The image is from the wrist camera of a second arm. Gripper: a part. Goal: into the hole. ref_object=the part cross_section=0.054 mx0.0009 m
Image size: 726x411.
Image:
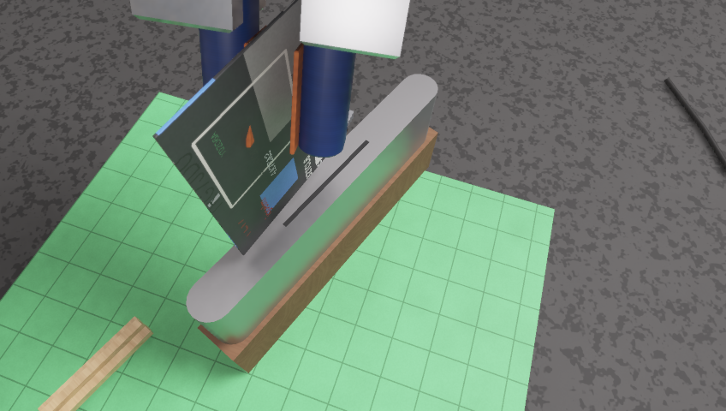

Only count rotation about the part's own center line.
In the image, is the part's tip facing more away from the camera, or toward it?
Away
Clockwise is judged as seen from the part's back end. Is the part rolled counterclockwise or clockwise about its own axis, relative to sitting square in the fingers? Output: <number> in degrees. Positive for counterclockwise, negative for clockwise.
-27
